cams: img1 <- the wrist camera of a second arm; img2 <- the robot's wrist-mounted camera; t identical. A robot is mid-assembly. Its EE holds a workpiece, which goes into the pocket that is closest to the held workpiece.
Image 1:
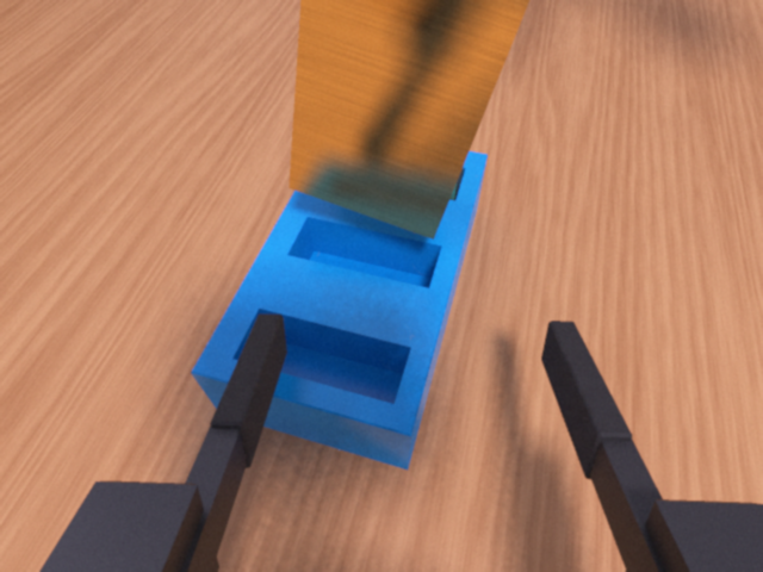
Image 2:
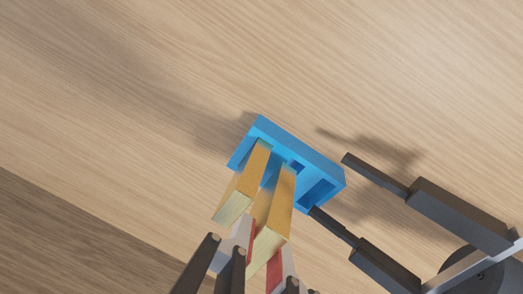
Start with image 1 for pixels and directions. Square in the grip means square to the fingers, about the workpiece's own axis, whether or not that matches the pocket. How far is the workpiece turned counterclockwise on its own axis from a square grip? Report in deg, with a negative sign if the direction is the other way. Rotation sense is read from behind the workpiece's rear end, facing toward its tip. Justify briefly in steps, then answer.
Across its tip, its midline runs from [300, 174] to [437, 222]
Square in the fingers, that would run from [300, 174] to [437, 221]
So it's rolled about 0°
Final answer: 0
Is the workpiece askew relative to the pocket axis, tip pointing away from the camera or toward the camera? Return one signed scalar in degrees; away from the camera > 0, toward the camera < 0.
-1
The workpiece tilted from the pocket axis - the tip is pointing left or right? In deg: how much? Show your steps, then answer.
Tip at [368, 198]
50 mm back along its center line: [407, 32]
If it were straight, that would be at [361, 32]
The difference has a component of 46.4 px right
At about 4.54 px/mm, that's 46.4 / 4.54 = 10.2 mm
Its rear end leans asin(10.2 / 50) = 12° that way, so its tip points left
Final answer: 12° left
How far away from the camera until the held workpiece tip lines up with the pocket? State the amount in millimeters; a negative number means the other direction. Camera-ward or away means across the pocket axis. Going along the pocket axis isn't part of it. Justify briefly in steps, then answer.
Image 1: tip at [368, 198], pocket at [364, 250]
Image 2: tip at [276, 182], pocket at [285, 176]
Let g be the gap along the axis, d the offset away from image 1's camera, and s the offset to the right in image 1
s ≈ 2.0 mm
In image 1 it looks 15.5 mm out along the axis: 0.64 g + 0.77 d - 0.01 s = 15.5
In image 2 it looks -7.2 mm across the axis (right is positive): -1.0 d + 0.09 s = -7.2
Solving: g = 15.4 mm, d = 7.4 mm
Final answer: -7.4
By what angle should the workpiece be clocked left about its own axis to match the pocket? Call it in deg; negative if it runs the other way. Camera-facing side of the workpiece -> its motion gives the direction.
0
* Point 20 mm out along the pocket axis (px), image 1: [362, 205]
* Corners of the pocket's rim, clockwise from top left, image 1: [307, 216], [442, 246], [429, 288], [287, 255]
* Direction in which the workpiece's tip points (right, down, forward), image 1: [-0.19, 0.60, 0.78]
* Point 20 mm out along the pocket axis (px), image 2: [282, 189]
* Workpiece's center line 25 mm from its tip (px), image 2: [272, 196]
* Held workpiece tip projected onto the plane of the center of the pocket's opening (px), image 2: [278, 172]
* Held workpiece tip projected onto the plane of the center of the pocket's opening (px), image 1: [370, 232]
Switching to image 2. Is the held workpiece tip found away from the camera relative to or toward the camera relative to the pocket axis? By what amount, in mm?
2.5 mm toward
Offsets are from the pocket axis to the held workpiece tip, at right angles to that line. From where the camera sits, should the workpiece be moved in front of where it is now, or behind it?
behind
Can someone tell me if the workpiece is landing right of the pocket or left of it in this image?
It's landing left of it.
